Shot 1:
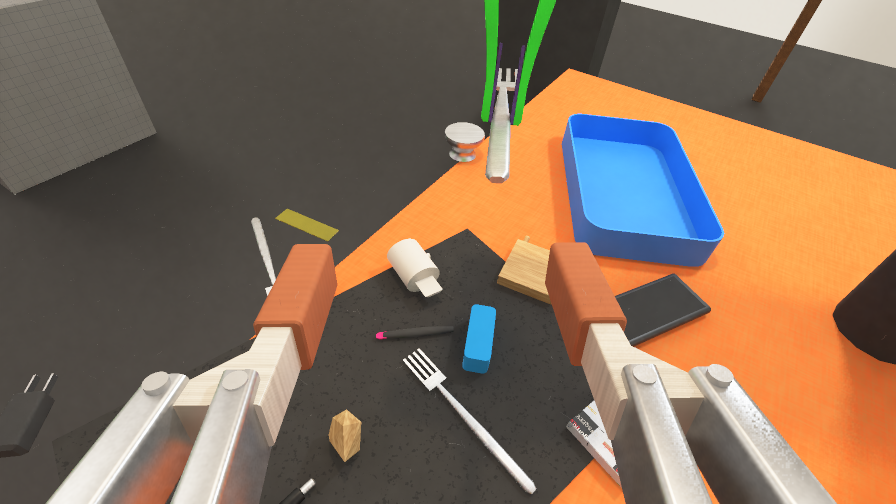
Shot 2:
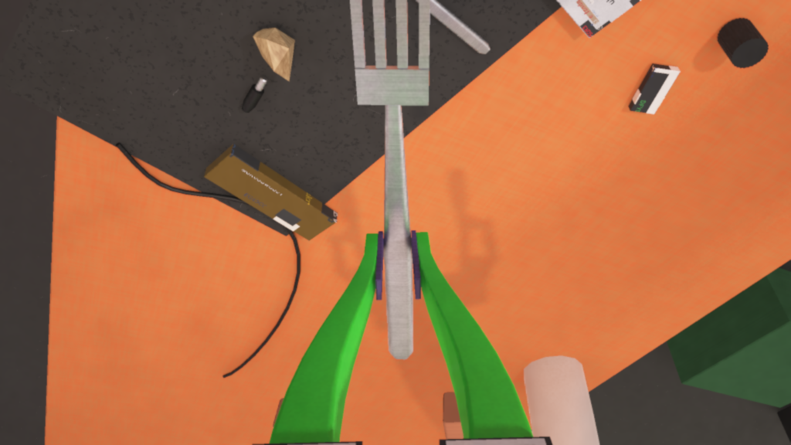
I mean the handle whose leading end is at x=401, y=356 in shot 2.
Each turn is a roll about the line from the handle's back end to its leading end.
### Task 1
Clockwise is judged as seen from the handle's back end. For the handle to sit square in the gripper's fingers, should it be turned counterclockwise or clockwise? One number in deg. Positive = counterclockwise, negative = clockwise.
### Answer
4.9
